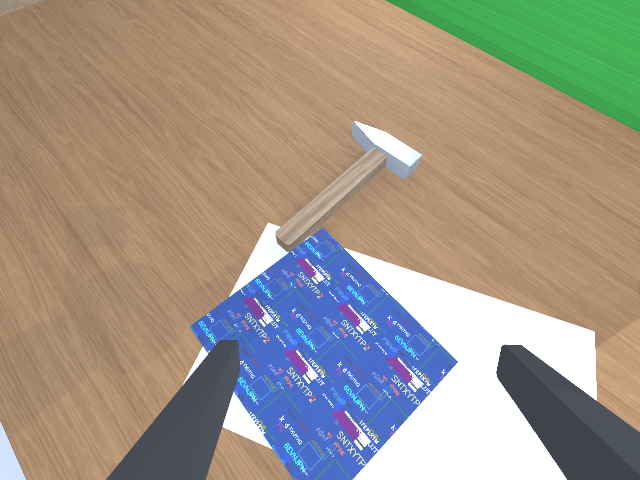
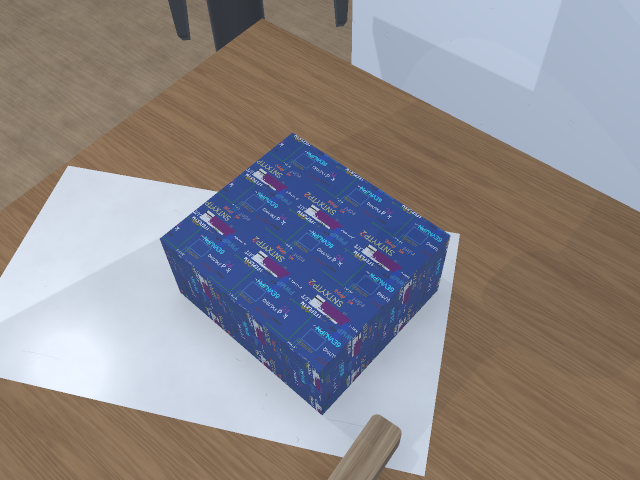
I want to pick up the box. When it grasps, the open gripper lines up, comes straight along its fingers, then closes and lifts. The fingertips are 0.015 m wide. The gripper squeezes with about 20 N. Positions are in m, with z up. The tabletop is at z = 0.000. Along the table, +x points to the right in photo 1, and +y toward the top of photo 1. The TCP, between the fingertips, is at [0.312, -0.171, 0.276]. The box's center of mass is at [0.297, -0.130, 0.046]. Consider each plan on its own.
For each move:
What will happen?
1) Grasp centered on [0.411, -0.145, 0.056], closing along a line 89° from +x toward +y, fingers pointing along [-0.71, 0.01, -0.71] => It slips out as the fingers close.
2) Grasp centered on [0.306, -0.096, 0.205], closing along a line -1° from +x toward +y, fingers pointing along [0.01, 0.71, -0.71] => The fingers miss it, and close on air.
